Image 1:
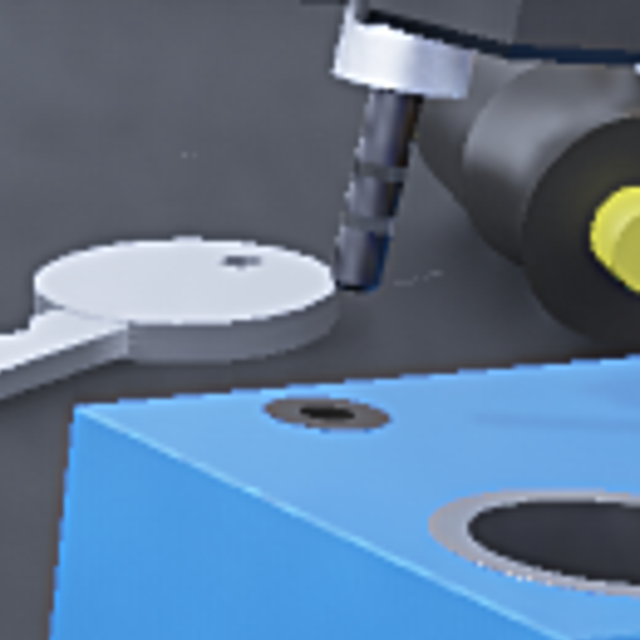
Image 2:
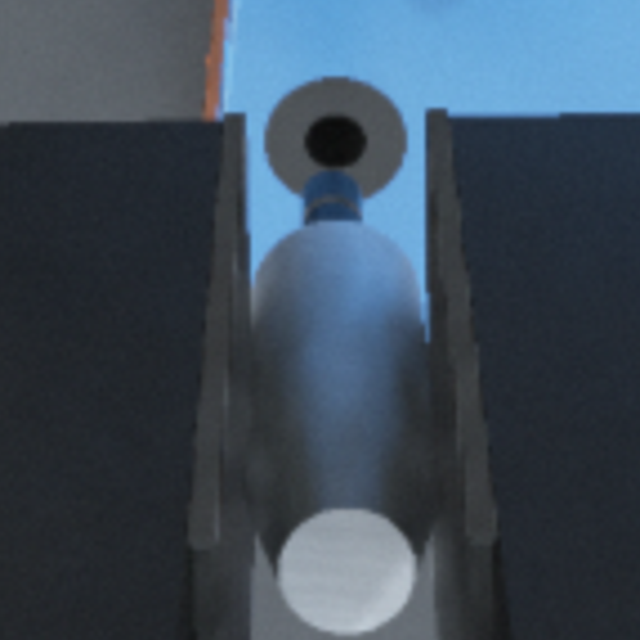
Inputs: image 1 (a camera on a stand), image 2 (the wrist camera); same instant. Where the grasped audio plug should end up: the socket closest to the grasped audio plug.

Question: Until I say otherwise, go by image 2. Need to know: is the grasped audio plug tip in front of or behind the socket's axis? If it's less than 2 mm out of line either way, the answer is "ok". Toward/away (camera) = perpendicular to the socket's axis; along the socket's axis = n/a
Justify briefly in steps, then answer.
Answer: Image 2: tip at [331, 195], socket at [335, 141]
Image 1: tip at [352, 288], socket at [326, 413]
Let g be the gap along the axis, d the offset away from image 2's camera, and s the offset to the right in image 2
s ≈ -0.3 mm
In image 2 it looks 3.0 mm out along the axis: 0.48 g + 0.88 d = 3.0
In image 1 it looks 8.6 mm out along the axis: 0.97 g - 0.17 d - 0.18 s = 8.6
Solving: g = 8.6 mm, d = -1.3 mm
So: ok

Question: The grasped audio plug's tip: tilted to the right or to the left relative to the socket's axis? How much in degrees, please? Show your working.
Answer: Tip at [331, 195]
30 mm back along its center line: [341, 449]
If it were straight, that would be at [336, 518]
The difference has a component of 6.8 px to the right
At about 21.14 px/mm, that's 6.8 / 21.14 = 0.3 mm
Its tail end leans asin(0.3 / 30) = 1° that way, so its tip points to the left
So: left, 1 deg

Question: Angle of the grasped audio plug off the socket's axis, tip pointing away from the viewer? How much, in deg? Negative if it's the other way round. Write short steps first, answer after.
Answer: If it were straight, the grasped audio plug would be seen about 30° from end-on
It's seen about 23° from end-on
Its tail end leans 30 - 23 = 7° toward the viewer, so its tip points away from the viewer
So: 7
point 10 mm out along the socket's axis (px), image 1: [345, 270]
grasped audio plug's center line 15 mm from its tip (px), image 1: [403, 68]
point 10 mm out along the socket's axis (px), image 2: [337, 226]
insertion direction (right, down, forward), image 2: [-0.01, -0.32, 0.95]
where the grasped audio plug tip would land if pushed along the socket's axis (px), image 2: [330, 123]
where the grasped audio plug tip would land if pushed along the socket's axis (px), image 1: [337, 410]
